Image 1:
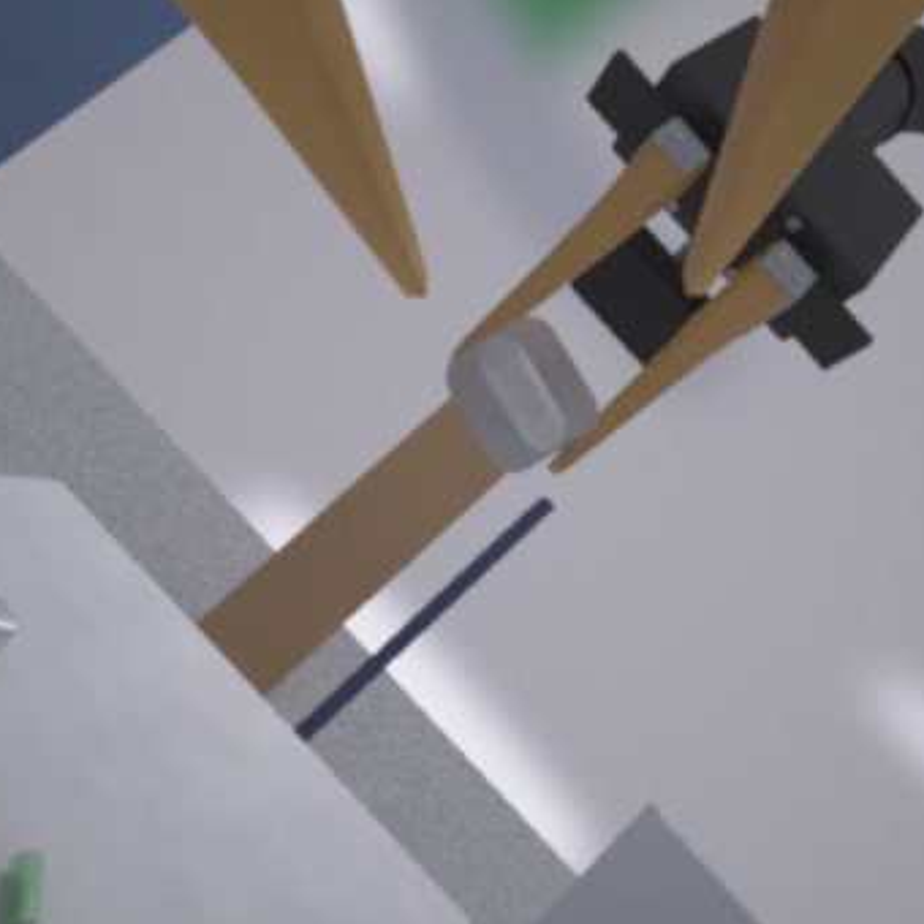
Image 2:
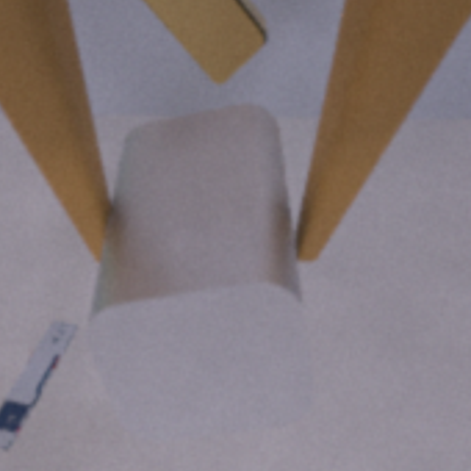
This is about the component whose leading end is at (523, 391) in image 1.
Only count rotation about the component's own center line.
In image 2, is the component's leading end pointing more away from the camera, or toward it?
away
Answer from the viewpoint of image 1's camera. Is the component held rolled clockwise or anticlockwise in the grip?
clockwise
